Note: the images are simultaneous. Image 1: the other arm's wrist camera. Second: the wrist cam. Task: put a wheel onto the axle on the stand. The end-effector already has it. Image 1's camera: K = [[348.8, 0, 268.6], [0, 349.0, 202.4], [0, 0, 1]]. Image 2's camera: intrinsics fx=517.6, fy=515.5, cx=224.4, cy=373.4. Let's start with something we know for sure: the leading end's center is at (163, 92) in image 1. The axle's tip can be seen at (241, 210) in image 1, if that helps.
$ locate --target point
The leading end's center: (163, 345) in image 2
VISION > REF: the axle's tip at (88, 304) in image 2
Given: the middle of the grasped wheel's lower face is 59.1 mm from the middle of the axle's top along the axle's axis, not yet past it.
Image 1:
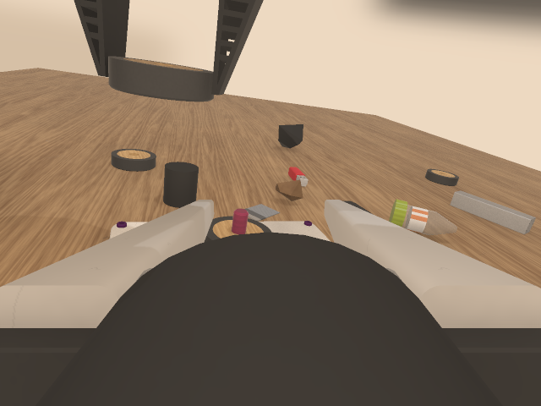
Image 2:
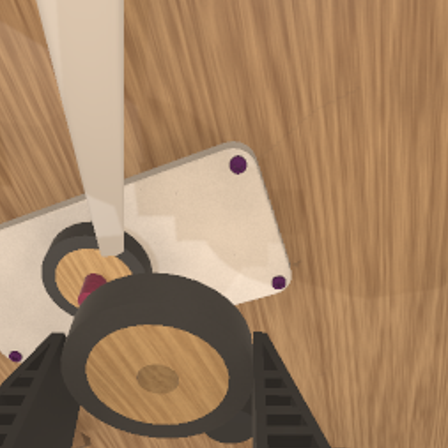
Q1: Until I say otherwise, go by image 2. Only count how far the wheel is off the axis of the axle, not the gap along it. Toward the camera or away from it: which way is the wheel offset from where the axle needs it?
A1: Toward
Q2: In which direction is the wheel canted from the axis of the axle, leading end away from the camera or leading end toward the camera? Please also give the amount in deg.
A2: 0°
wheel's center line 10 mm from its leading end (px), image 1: (164, 65)
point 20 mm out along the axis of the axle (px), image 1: (246, 176)
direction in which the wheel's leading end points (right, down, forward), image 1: [-0.15, 0.92, 0.36]
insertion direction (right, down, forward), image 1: [-0.15, 0.92, 0.36]
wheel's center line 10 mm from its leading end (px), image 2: (158, 378)
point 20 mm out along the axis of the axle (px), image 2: (75, 342)
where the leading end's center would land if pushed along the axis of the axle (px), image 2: (183, 213)
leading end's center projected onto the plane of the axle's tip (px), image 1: (157, 229)
